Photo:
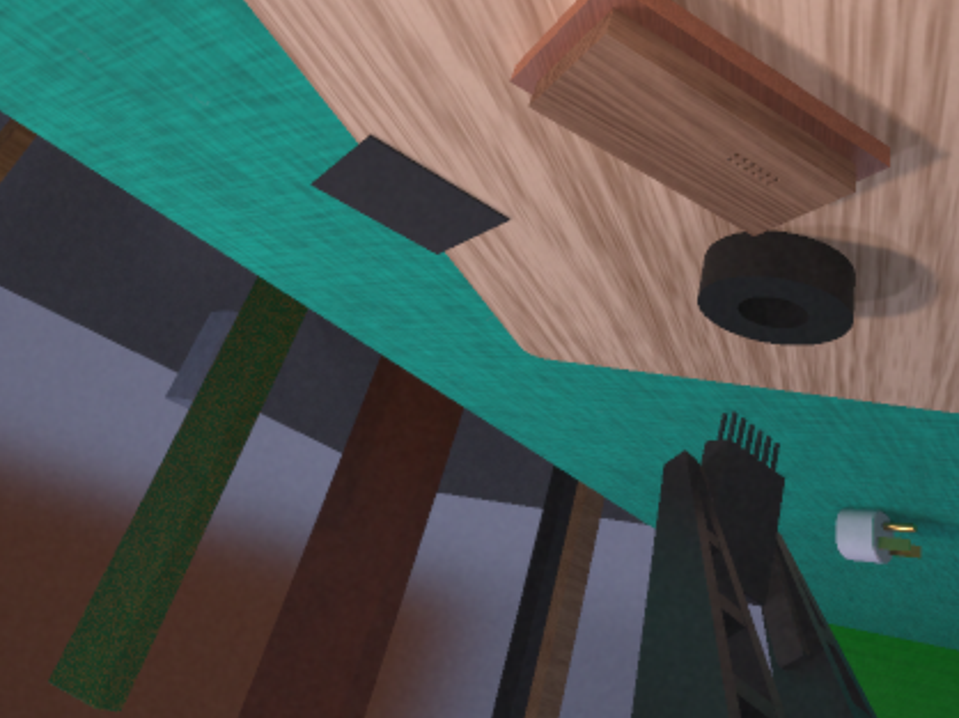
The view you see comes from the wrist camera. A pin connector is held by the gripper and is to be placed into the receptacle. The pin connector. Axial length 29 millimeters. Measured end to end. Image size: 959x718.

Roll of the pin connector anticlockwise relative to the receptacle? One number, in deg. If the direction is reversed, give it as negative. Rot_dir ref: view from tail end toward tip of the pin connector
-7
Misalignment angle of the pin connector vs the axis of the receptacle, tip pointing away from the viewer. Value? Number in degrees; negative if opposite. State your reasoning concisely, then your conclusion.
If it were straight, the pin connector would be seen about 73° from end-on
It's seen about 67° from end-on
Its tail end leans 73 - 67 = 6° toward the viewer, so its tip points away from the viewer
=> 6
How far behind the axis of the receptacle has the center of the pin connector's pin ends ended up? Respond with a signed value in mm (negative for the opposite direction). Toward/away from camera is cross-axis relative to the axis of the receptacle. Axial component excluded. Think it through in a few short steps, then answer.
Tip at (751, 428), receptacle at (753, 170)
Gap along the axis ≈ 63.9 mm
Pushed straight in, it lands at (781, 166)
Its miss has a component of 6.6 px toward the viewer
Scale that way ≈ 2.41 px/mm
Offset = 6.6 / 2.41 = 2.7 mm
=> -2.7
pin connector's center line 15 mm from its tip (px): (737, 504)
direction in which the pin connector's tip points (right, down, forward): [0.32, -0.75, 0.58]
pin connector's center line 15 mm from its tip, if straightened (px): (742, 508)
